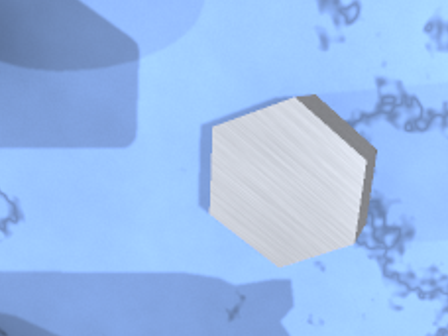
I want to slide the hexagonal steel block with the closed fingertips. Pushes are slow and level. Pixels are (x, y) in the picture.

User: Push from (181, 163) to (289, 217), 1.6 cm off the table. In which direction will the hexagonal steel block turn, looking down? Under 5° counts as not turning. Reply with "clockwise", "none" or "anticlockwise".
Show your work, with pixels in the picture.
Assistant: In the picture, it goes mostly right.
The center of mass is at (297, 180).
The push's line passes below the center of mass.
Pushing right, below the center of mass, turns it counterclockwise.
Answer: anticlockwise
